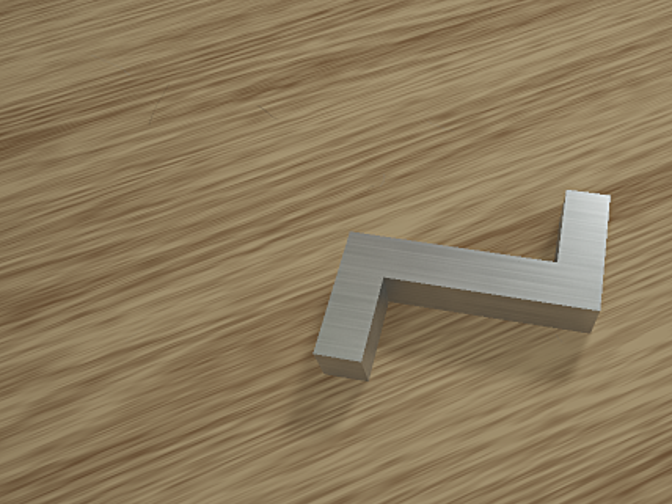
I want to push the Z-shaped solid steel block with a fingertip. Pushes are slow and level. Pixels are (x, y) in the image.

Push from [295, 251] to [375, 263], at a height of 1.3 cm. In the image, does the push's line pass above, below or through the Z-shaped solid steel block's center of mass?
Through it

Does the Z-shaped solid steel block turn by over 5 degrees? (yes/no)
no
